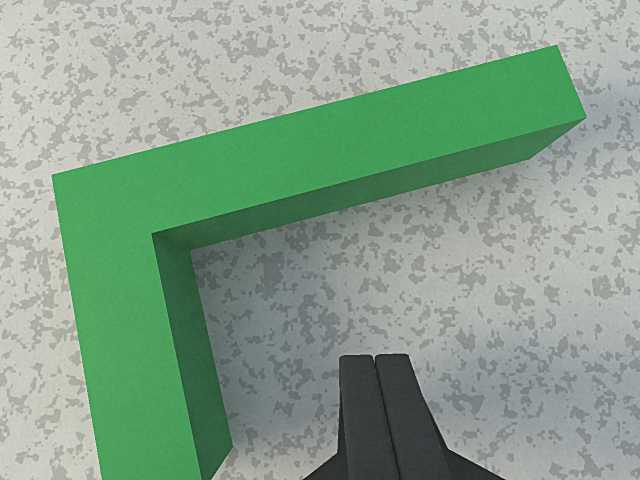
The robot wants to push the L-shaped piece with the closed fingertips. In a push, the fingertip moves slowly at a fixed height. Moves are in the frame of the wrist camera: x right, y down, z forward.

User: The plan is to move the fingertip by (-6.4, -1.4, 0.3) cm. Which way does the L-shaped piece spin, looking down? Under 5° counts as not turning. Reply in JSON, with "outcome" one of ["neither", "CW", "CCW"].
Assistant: {"outcome": "CW"}
